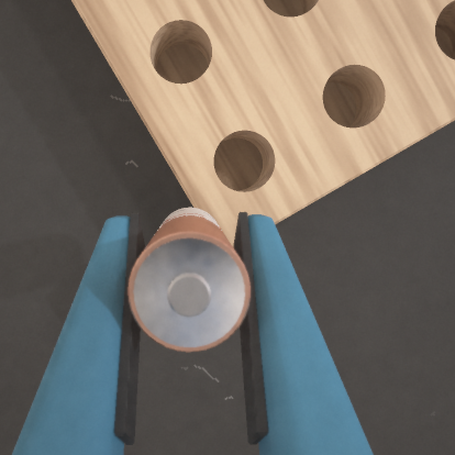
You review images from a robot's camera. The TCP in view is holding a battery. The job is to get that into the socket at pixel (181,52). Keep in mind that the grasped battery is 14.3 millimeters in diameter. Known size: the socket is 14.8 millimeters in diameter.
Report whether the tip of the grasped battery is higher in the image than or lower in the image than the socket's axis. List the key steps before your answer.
Lower end at [189, 238], socket at [181, 52]
Gap along the axis ≈ 6.7 mm
Pushed straight in, it lands at [189, 234]
Its miss has a component of 182.9 px down in the image
Scale that way ≈ 4.2 px/mm
Offset = 182.9 / 4.2 = 43.5 mm
So: Lower

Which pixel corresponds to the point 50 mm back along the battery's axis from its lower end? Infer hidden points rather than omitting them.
[189, 293]

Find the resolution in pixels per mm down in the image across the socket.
4.3

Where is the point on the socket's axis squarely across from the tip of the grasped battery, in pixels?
[180, 43]

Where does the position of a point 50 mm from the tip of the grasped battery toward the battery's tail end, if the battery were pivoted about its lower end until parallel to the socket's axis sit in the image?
[189, 293]
